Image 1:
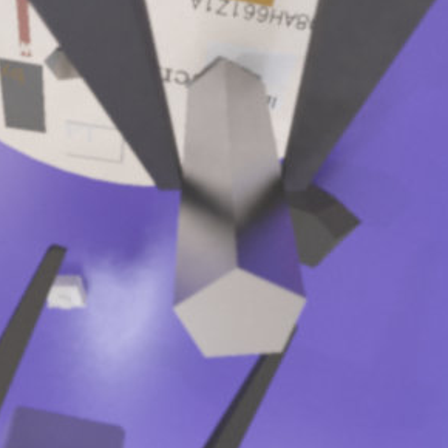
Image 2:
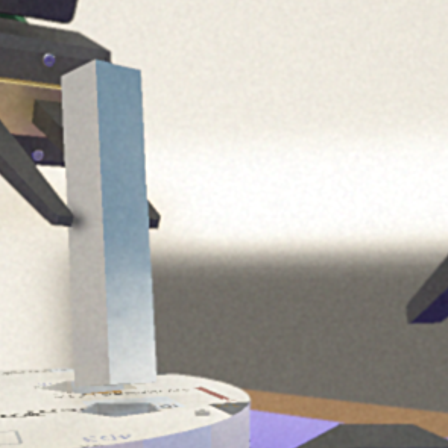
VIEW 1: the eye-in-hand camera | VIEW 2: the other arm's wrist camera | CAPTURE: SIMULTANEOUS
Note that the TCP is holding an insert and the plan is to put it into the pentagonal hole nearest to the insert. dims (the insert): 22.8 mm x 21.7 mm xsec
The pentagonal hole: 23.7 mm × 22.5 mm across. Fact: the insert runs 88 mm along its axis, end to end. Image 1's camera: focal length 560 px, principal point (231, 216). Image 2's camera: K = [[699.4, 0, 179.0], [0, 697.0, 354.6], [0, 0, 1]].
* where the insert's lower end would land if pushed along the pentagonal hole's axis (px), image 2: (118, 407)
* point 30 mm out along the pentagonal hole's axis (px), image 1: (224, 153)
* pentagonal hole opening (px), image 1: (225, 91)
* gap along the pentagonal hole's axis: 6.5 mm
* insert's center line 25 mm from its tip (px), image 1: (229, 139)
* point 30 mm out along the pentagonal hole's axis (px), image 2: (117, 300)
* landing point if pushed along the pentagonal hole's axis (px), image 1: (226, 85)
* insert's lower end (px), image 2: (117, 384)
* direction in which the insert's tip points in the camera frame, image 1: [-0.04, -0.61, 0.79]
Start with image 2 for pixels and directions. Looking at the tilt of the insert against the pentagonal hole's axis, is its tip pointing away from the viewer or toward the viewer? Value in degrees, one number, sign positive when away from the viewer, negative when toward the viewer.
-9
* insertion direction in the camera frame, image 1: [0.00, -0.72, 0.70]
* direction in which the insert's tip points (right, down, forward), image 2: [0.05, 1.00, -0.05]
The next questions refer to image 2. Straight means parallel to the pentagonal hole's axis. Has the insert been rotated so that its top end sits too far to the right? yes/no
no
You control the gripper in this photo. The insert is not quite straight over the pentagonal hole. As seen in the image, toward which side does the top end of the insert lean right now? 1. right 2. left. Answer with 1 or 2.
2
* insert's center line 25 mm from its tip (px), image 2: (113, 296)
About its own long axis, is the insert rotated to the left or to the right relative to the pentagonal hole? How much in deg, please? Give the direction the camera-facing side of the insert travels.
4 deg left
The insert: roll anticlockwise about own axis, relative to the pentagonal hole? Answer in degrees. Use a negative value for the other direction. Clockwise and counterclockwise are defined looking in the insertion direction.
-4
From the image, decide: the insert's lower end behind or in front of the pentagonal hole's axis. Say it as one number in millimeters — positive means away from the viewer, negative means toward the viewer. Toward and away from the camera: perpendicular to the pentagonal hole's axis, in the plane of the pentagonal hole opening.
2.4
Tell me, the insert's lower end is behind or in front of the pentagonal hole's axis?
behind
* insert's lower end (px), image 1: (226, 97)
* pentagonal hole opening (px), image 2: (119, 408)
